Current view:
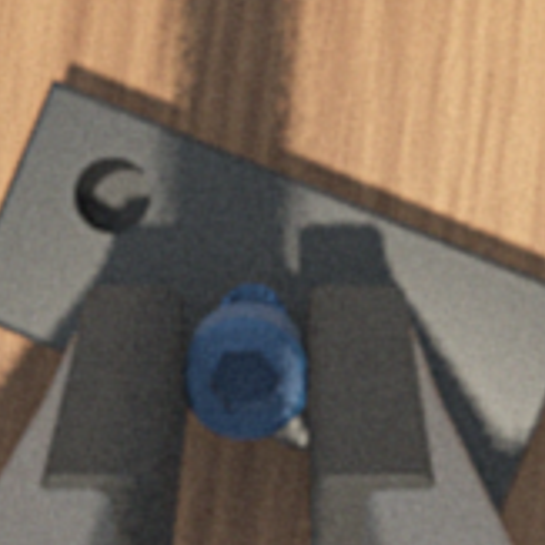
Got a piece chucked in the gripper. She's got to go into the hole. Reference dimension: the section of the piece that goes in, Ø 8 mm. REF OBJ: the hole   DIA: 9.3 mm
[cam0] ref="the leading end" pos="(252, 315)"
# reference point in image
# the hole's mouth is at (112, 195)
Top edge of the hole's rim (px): (112, 156)
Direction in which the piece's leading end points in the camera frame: [0.00, -0.20, 0.98]
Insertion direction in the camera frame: [0.00, 0.03, 1.00]

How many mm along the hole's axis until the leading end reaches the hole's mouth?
Hard to tell when looking along the axis: probably 0 to 5 mm. A side view would settle it.
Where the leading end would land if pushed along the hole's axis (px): (252, 315)

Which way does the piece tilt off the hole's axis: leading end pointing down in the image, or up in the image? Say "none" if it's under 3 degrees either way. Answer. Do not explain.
Up

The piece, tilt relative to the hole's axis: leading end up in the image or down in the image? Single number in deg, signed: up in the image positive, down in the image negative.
13.3

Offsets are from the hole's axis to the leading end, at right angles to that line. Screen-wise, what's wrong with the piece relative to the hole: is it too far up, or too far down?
It's too far down on the screen.
